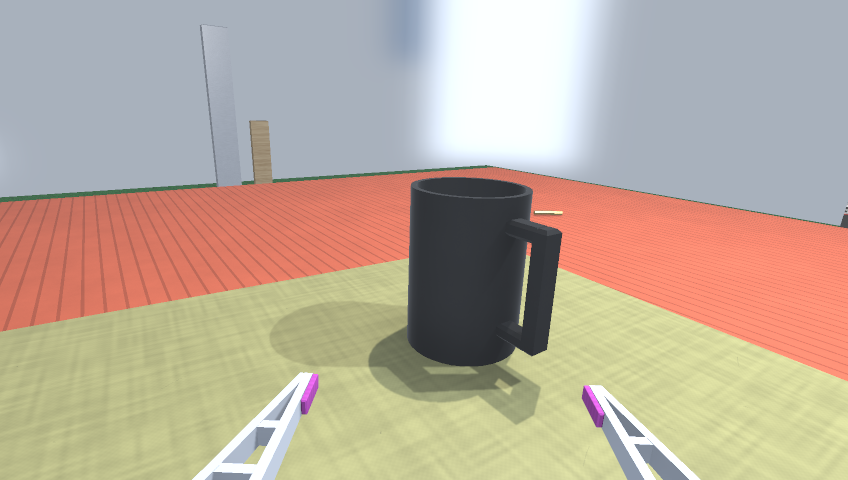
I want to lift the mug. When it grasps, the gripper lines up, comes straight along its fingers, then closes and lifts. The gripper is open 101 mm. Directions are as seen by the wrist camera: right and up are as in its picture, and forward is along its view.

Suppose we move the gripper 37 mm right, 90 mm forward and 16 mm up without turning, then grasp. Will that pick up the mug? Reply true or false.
true

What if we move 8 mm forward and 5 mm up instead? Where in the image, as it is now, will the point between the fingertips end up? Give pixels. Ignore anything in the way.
(448, 366)

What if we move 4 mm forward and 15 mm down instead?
(449, 420)

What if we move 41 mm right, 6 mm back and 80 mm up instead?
(560, 174)
